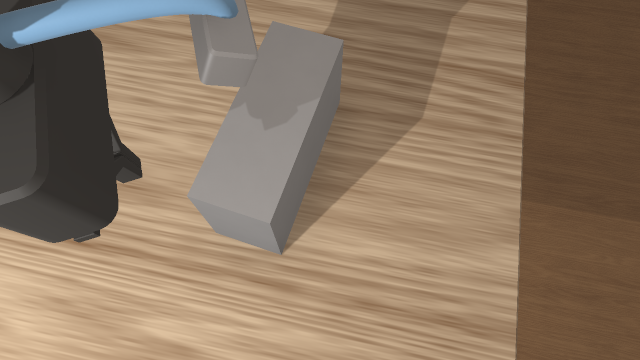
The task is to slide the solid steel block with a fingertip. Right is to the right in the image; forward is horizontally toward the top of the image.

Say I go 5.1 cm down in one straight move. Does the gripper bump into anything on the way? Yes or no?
No
